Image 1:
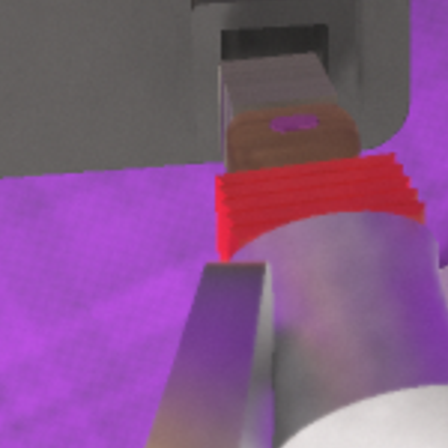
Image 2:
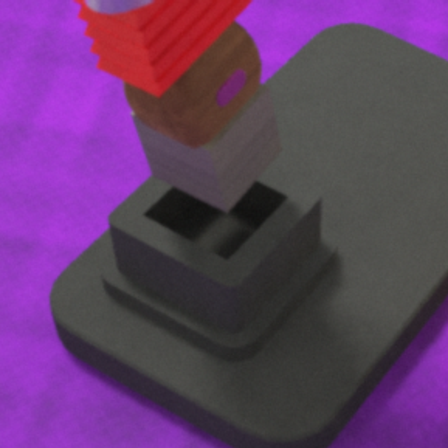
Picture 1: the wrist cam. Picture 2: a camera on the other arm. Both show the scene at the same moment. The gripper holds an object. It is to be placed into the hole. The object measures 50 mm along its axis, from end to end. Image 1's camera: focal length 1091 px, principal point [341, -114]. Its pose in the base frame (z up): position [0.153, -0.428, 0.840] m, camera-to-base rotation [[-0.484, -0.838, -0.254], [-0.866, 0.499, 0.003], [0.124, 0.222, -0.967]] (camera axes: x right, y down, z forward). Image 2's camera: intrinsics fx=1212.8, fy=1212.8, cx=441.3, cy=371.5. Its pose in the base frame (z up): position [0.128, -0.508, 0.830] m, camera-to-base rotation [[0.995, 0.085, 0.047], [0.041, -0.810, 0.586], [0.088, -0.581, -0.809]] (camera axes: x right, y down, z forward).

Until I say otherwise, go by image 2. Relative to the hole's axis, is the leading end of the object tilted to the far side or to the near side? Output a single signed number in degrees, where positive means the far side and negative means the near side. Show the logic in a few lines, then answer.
If it were straight, the object would be seen about 45° from end-on
It's seen about 43° from end-on
Its back end leans 45 - 43 = 2° to the near side, so its leading end points to the far side
Final answer: 2
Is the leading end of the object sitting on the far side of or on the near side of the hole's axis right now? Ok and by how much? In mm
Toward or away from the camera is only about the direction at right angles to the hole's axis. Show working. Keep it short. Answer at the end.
Image 2: leading end at [218, 165], hole at [216, 205]
Image 1: leading end at [266, 99], hole at [276, 77]
Let g be the gap along the axis, d the offset away from image 2's camera, and s the offset to the right in image 2
s ≈ 0.6 mm
In image 2 it looks 4.5 mm out along the axis: 0.69 g + 0.73 d = 4.5
In image 1 it looks -1.4 mm across the axis (right is positive): -0.84 d - 0.54 s = -1.4
Solving: g = 5.2 mm, d = 1.3 mm
Final answer: Far side, 1.3 mm
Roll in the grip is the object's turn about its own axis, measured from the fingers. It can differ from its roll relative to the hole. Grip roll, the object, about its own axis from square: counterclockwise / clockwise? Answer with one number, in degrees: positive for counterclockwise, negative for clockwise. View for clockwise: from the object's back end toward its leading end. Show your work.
Across its leading end, its midline runs from [191, 195] to [244, 137]
Square in the fingers, that would run from [192, 195] to [244, 136]
So it's rolled about 1° clockwise
Final answer: -1
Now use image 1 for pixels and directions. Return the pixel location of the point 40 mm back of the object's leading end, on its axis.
[364, 345]
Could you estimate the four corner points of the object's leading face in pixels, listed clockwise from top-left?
[219, 62], [311, 52], [311, 135], [221, 146]
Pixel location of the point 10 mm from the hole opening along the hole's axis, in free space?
[282, 114]
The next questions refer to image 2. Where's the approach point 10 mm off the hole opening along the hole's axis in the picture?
[210, 142]
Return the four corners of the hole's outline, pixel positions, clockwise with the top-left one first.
[142, 215], [206, 154], [288, 196], [227, 260]
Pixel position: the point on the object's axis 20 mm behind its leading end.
[181, 32]
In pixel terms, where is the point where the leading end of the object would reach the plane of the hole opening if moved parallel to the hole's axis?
[221, 197]
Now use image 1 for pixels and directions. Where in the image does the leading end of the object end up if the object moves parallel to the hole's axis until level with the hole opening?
[263, 80]
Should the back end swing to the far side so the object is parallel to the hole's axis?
No
